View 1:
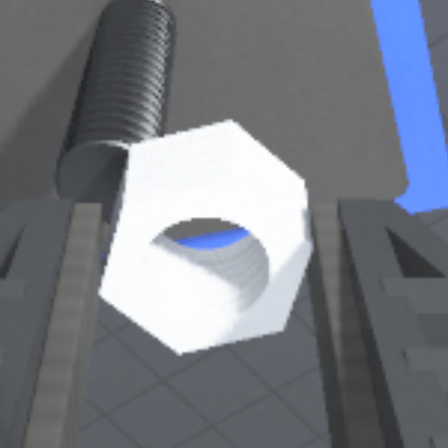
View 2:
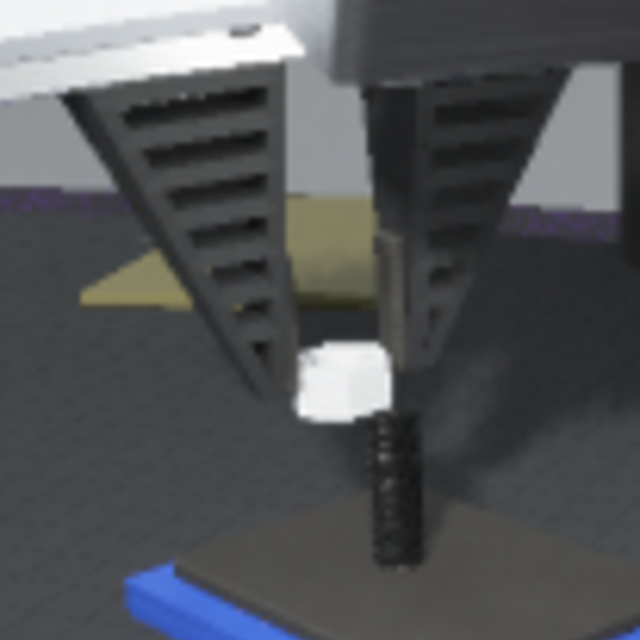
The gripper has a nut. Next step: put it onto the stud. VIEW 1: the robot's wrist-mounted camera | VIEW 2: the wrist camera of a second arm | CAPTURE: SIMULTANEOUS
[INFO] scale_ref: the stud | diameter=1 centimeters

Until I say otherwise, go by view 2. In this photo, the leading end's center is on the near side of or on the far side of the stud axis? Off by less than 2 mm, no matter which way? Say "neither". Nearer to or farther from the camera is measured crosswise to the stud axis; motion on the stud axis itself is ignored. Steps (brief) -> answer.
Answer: View 2: leading end at [342, 404], stud at [392, 405]
View 1: leading end at [205, 201], stud at [105, 184]
Let g be the gap along the axis, d the offset away from view 2's camera, and s the offset to the right in view 2
s ≈ -8.8 mm
In view 2 it looks 0.6 mm out along the axis: 0.95 g + 0.3 d = 0.6
In view 1 it looks -0.1 mm out along the axis: 0.64 g + 0.75 d - 0.15 s = -0.1
Solving: g = 1.7 mm, d = -3.3 mm
Final answer: near side
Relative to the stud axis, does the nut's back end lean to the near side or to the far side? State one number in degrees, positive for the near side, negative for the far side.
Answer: 2
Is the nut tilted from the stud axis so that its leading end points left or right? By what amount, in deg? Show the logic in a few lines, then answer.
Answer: Leading end at [342, 404]
10 mm back along its center line: [338, 350]
If it were straight, that would be at [339, 349]
The difference has a component of 1.1 px left
At about 5.81 px/mm, that's 1.1 / 5.81 = 0.2 mm
Its back end leans asin(0.2 / 10) = 1° that way, so its leading end points right
Final answer: 1° right
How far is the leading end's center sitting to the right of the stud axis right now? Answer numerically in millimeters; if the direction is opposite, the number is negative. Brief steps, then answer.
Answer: Leading end at [342, 404], stud at [392, 405]
Gap along the axis ≈ 1.7 mm
Pushed straight on, it lands at [342, 414]
Its miss has a component of 50.3 px left
Scale that way ≈ 5.7 px/mm
Offset = 50.3 / 5.7 = 8.8 mm
Final answer: -8.8
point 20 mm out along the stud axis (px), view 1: [68, 367]
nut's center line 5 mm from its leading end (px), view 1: [205, 240]
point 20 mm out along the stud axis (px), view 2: [388, 295]
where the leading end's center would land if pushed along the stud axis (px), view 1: [206, 189]
